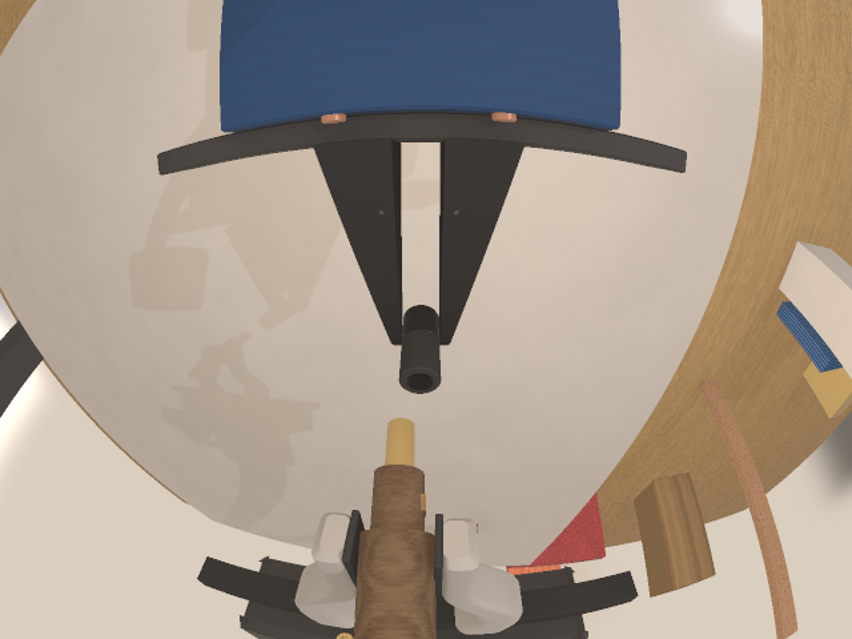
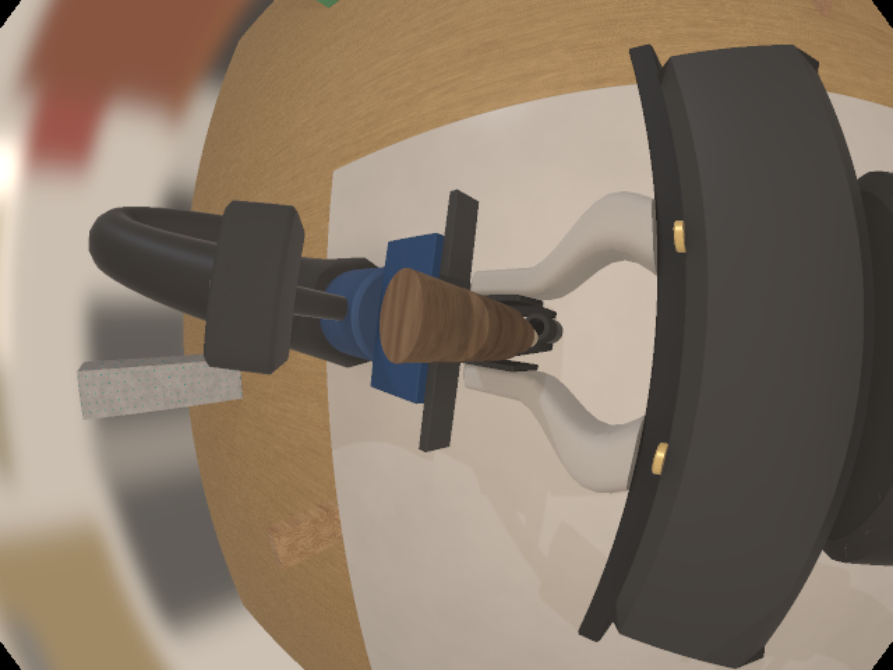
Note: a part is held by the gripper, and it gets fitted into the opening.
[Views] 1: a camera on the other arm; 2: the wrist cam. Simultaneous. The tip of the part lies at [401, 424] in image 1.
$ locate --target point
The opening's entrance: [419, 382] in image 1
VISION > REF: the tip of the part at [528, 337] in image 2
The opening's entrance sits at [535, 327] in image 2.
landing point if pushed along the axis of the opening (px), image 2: [538, 339]
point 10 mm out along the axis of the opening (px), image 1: [419, 416]
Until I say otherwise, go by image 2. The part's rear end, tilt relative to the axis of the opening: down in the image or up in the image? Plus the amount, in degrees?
1° up
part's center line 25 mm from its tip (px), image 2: [501, 332]
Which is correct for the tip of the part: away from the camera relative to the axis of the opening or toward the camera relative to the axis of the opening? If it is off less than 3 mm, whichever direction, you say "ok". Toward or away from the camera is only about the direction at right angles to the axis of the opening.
ok
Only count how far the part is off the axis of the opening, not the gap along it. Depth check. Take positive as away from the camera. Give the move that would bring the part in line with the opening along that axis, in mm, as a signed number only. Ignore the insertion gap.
+1.9
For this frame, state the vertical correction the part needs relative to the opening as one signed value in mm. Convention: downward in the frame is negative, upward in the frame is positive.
+3.9 mm
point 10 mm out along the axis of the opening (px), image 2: [526, 324]
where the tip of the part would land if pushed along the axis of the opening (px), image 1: [403, 386]
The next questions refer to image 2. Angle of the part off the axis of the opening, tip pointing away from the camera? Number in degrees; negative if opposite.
2
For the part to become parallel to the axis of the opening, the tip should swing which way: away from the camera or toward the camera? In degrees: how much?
2° toward
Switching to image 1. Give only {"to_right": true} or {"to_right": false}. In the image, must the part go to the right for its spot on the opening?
{"to_right": true}
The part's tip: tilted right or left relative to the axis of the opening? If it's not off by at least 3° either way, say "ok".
ok
